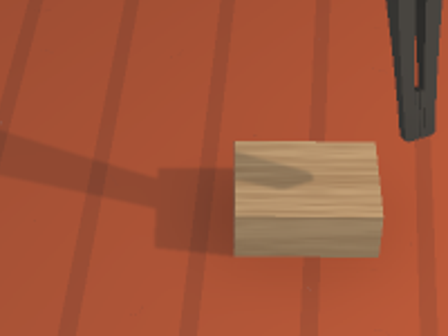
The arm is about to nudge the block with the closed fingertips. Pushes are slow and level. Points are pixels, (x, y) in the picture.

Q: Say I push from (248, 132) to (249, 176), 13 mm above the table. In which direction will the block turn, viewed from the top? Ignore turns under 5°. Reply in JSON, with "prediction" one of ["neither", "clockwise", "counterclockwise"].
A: {"prediction": "counterclockwise"}
